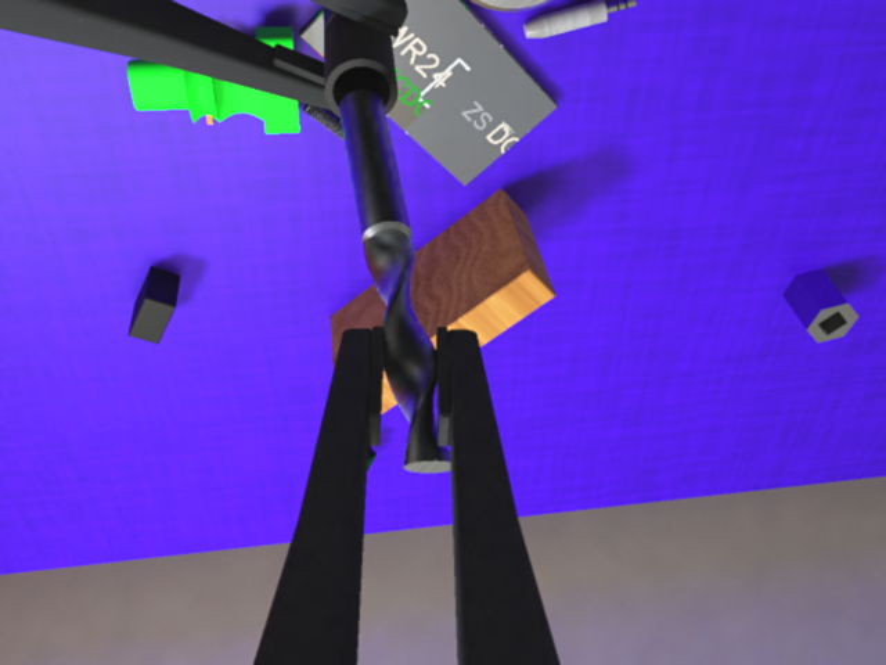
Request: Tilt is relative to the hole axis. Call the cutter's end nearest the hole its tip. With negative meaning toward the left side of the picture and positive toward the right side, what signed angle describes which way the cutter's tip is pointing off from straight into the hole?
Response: -5°

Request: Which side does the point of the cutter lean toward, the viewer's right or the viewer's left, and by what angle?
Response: The viewer's left, 5°

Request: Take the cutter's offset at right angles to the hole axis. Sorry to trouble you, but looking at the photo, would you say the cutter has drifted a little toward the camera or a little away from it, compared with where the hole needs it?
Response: away

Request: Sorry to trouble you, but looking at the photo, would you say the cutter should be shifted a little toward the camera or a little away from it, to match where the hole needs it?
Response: toward

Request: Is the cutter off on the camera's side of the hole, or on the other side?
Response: the other side

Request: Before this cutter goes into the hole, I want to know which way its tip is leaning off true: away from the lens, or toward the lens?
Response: Toward the lens

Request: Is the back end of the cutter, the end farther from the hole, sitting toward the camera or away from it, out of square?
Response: Away from it

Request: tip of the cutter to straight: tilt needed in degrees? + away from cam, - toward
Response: +10°
